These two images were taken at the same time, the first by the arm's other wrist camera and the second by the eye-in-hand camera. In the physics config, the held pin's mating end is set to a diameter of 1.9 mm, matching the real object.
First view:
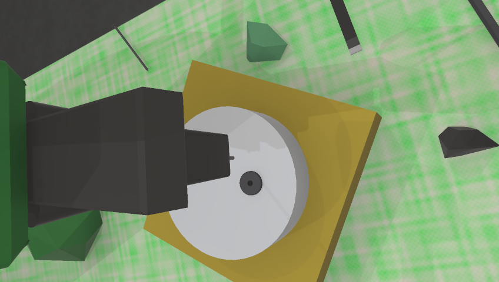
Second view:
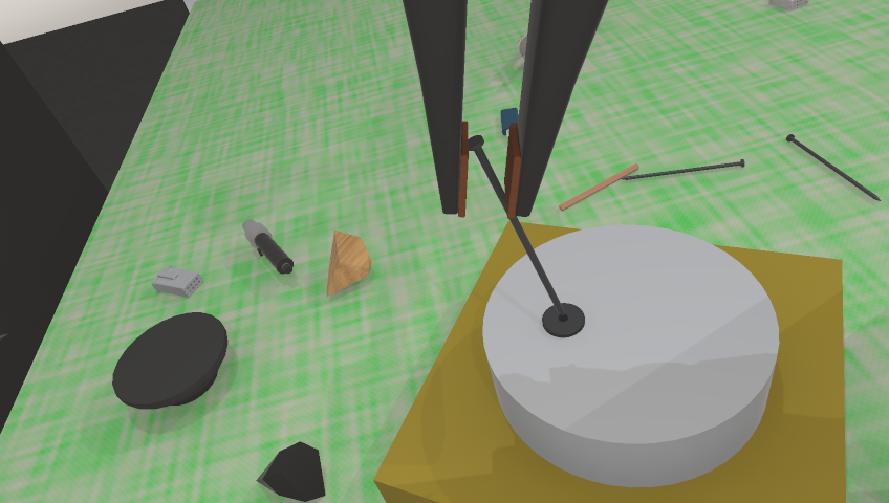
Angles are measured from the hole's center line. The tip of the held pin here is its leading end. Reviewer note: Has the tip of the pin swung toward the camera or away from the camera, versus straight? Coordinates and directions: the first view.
The tip has swung 13.3° away from the camera.

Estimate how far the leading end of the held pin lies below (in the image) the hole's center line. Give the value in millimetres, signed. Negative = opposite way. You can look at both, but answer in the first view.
-14

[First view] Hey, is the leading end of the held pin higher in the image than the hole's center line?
Yes

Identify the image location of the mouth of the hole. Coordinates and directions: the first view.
(250, 183)

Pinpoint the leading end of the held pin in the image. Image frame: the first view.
(234, 157)

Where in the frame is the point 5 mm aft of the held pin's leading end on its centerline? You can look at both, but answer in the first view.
(231, 157)

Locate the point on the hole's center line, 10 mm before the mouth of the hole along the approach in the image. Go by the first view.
(241, 184)

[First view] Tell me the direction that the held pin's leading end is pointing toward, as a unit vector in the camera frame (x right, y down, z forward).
[0.21, 0.06, 0.98]

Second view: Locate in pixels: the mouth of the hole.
(563, 317)

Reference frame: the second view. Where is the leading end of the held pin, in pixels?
(563, 315)

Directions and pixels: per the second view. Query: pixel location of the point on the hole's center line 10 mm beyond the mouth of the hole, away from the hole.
(560, 296)

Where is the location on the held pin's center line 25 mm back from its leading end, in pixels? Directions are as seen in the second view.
(532, 256)

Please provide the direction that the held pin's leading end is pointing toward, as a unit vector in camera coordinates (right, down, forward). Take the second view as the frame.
[0.42, 0.68, 0.60]

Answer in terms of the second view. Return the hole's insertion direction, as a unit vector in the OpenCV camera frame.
[0.20, 0.74, 0.65]

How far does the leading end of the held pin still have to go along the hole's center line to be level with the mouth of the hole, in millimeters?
17 mm

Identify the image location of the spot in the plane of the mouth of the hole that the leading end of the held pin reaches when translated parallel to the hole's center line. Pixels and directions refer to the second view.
(567, 353)

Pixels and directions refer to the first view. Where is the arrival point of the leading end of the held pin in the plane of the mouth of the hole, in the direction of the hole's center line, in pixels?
(249, 157)
